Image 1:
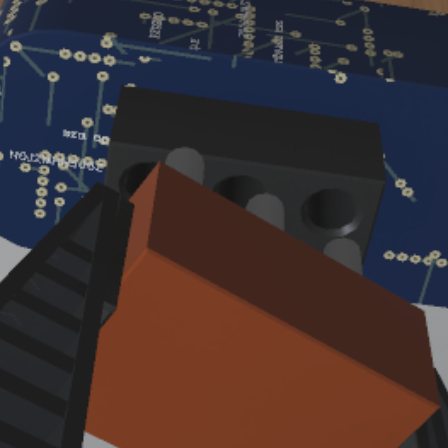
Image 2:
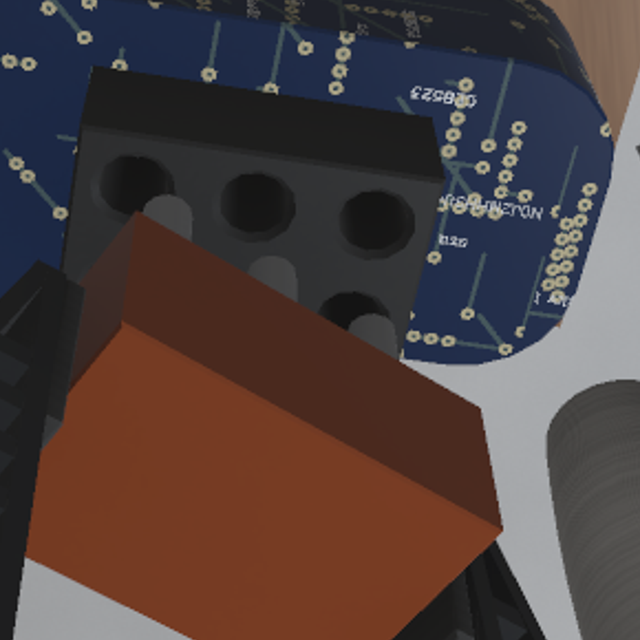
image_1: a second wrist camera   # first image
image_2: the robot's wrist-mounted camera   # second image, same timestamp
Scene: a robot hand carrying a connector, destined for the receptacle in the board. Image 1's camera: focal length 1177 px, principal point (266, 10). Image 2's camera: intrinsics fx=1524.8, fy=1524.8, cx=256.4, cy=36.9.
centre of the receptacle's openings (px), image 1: (234, 235)
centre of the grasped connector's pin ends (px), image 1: (238, 240)
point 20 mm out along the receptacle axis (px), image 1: (228, 346)
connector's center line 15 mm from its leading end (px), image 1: (234, 321)
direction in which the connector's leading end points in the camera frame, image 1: [0.01, -0.45, 0.89]
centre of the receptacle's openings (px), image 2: (243, 257)
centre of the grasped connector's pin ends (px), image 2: (236, 317)
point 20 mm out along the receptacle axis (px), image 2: (241, 382)
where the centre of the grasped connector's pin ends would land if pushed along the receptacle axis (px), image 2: (236, 287)
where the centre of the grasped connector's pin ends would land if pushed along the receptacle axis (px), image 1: (239, 214)
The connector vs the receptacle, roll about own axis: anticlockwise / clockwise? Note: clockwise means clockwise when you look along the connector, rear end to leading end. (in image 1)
clockwise
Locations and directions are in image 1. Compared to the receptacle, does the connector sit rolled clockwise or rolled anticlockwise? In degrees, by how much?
25° clockwise
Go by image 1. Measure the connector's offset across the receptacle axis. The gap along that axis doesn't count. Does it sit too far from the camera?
No.
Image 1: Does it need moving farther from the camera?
Yes.
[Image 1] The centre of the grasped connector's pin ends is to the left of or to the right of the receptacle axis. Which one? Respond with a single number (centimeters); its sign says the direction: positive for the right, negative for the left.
0.05
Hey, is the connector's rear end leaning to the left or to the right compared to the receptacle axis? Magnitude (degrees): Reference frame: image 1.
0°
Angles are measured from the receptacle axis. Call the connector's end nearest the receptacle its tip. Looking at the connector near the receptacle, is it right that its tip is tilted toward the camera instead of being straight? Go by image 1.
No
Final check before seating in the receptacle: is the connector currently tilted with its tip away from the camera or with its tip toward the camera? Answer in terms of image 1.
It is tilted with its tip 2° away from the camera.
